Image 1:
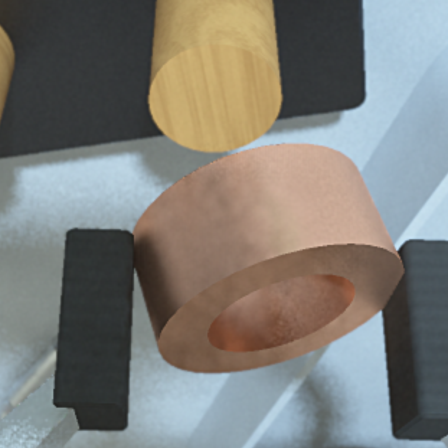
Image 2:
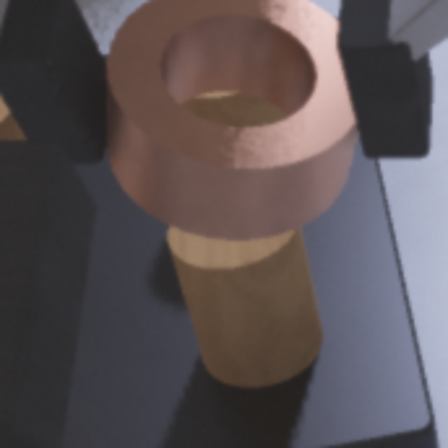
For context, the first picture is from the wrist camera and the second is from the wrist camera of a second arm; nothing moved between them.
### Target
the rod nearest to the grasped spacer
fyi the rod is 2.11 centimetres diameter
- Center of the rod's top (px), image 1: [214, 101]
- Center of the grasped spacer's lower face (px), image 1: [245, 220]
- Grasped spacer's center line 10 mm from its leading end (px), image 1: [266, 276]
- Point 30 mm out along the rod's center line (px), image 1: [216, 235]
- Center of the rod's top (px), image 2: [233, 225]
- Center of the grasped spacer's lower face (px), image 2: [231, 145]
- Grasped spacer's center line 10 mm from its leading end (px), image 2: [236, 100]
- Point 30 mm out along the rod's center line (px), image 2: [194, 70]
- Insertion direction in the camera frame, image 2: [0.08, 0.78, 0.63]
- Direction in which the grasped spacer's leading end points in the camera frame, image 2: [-0.21, 0.61, 0.77]
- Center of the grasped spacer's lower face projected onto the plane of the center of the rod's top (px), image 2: [256, 249]
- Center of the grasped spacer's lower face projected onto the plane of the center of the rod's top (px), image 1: [241, 132]

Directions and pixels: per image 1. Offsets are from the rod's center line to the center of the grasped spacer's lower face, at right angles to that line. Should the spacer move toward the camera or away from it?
toward

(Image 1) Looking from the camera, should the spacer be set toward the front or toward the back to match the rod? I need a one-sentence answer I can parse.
It should be set toward the front.

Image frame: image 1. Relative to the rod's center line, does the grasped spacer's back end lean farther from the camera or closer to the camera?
Farther

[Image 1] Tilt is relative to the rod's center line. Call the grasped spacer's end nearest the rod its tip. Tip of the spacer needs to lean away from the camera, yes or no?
Yes

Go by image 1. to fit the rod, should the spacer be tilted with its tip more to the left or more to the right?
right

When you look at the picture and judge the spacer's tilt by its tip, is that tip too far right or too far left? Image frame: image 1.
The tip is too far left.
